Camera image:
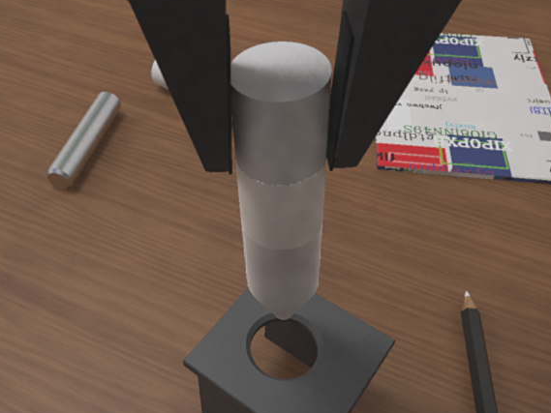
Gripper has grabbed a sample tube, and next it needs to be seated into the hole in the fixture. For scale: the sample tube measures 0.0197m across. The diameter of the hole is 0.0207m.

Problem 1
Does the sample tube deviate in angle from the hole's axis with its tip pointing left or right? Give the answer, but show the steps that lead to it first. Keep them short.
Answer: Tip at (283, 312)
50 mm back along its center line: (281, 197)
If it were straight, that would be at (294, 198)
The difference has a component of 13.5 px left
At about 4.29 px/mm, that's 13.5 / 4.29 = 3.1 mm
Its top leans asin(3.1 / 50) = 4° that way, so its tip points right
=> right

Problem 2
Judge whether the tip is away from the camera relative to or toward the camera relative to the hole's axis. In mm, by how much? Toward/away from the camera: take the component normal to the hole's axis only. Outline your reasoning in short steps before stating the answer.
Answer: Tip at (283, 312), hole at (284, 344)
Gap along the axis ≈ 11.3 mm
Pushed straight in, it lands at (281, 332)
Its miss has a component of 12.3 px away from the camera
Scale that way ≈ 2.89 px/mm
Offset = 12.3 / 2.89 = 4.3 mm
=> away, 4.3 mm

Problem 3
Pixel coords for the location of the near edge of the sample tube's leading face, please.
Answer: (282, 319)

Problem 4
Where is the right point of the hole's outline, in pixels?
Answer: (318, 349)

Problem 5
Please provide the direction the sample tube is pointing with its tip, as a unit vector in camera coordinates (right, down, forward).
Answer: [0.08, 0.68, 0.73]

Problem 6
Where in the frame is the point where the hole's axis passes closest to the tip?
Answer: (286, 325)
